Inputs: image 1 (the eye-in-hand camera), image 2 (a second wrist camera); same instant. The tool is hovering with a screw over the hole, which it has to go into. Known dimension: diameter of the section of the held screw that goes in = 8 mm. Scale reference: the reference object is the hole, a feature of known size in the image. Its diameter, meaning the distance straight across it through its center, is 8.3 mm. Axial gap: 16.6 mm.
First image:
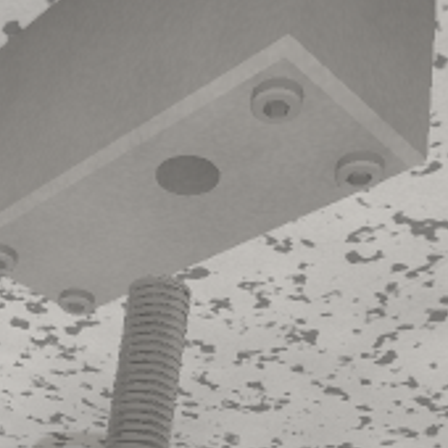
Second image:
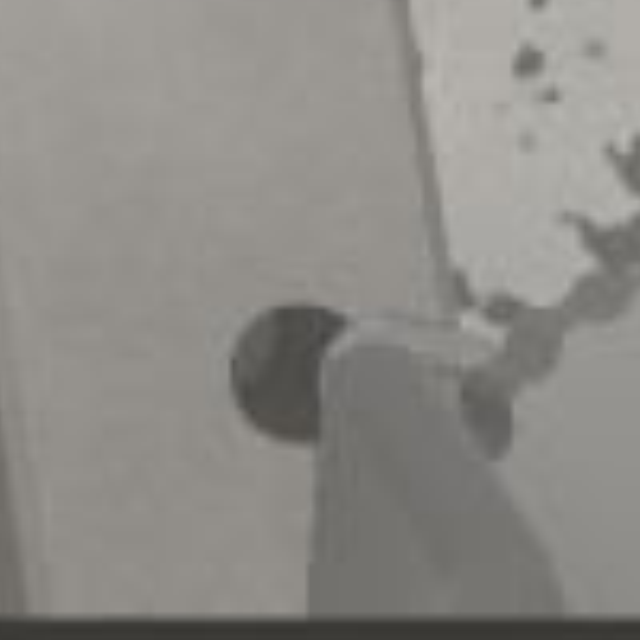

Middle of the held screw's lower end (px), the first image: (160, 290)
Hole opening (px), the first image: (187, 176)
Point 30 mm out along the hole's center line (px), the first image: (161, 391)
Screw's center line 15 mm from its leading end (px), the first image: (144, 398)
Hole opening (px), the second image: (301, 374)
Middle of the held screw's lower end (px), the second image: (391, 384)
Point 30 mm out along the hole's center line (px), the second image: (436, 441)
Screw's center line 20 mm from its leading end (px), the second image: (516, 435)
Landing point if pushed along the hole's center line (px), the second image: (320, 352)
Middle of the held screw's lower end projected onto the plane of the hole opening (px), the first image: (174, 174)

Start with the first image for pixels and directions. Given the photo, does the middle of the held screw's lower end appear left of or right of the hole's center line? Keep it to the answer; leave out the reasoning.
Left

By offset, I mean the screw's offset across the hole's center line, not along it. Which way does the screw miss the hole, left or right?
left

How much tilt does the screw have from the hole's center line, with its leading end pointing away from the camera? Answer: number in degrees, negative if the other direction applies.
2

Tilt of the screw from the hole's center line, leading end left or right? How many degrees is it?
1 deg right

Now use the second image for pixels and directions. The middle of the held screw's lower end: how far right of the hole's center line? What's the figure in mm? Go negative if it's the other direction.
1

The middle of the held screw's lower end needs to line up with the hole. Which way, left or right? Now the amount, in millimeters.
1 mm left
